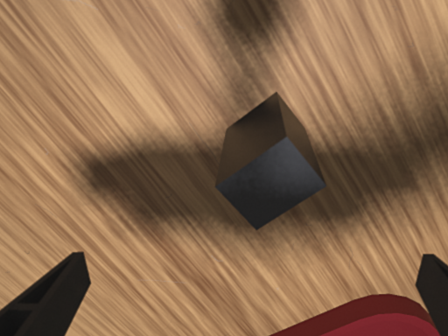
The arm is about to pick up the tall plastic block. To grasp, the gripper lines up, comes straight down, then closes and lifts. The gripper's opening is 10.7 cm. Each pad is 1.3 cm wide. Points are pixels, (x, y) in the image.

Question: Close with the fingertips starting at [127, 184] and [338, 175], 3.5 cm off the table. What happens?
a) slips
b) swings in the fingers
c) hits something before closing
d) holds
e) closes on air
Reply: a
